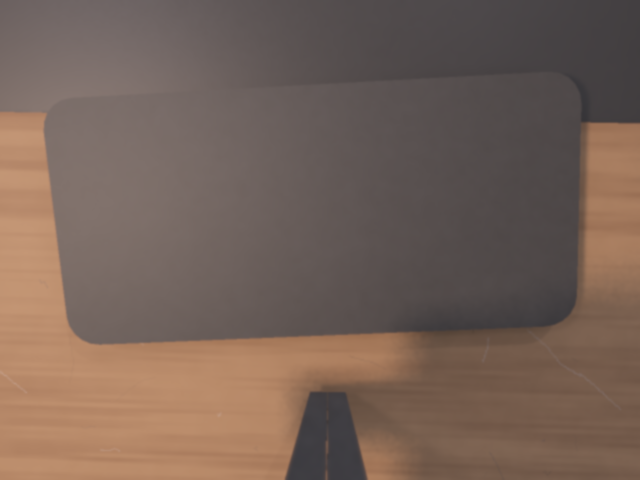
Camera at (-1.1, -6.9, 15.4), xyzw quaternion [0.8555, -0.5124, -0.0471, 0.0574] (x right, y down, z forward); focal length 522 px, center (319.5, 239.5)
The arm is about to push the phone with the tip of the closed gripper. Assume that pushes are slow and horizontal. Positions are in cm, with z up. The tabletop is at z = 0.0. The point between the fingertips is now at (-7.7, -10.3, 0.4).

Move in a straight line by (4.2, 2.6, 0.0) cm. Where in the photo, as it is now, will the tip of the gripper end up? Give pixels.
(316, 248)

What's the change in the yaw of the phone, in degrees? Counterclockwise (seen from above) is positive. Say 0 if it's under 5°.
0
